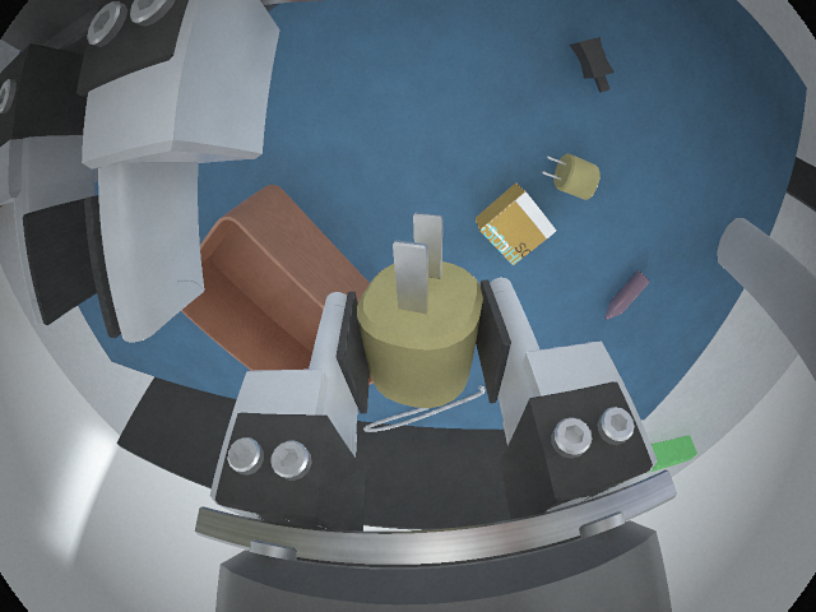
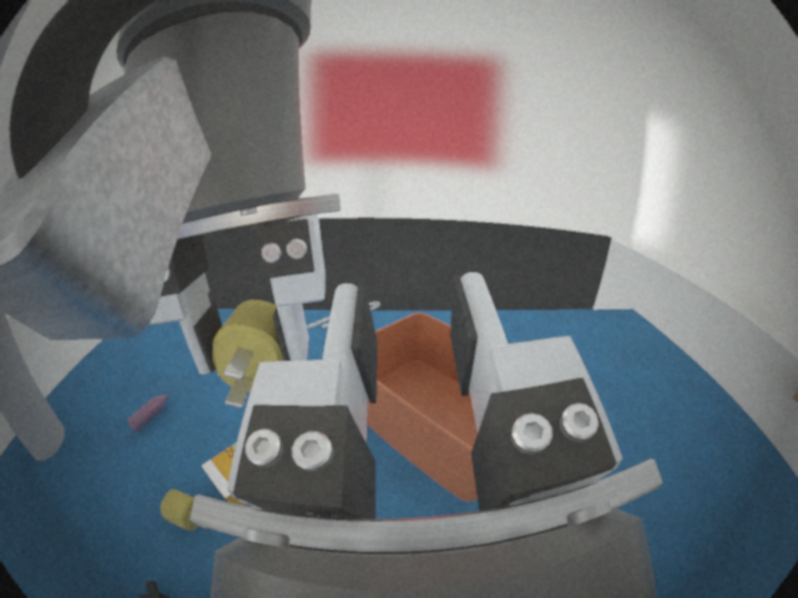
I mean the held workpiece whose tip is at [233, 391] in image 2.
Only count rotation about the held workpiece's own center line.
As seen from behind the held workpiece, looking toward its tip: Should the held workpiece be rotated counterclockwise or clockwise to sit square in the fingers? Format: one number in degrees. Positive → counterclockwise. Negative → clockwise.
-20

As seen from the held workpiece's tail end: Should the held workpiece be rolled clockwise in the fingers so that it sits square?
Yes

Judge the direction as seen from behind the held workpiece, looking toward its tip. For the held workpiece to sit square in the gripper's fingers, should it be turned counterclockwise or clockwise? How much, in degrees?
Clockwise, 20°
